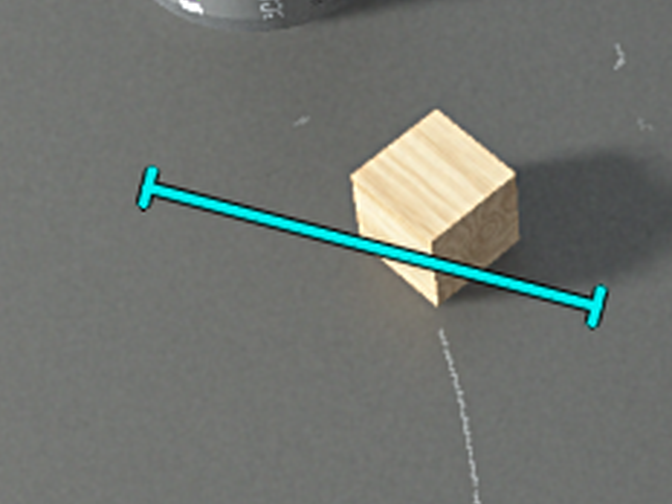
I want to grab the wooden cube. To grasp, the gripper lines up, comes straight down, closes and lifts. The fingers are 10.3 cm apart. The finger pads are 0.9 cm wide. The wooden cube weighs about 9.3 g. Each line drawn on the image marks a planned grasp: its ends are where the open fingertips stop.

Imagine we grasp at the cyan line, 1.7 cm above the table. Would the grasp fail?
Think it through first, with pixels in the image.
Open fingertips: (147, 187) and (596, 306)
Way in: clear.
The fingers overlap it by 0.8 cm from their tips.
They meet a corner or a slope.
That's too steep for friction to hold.
Answer: Yes.
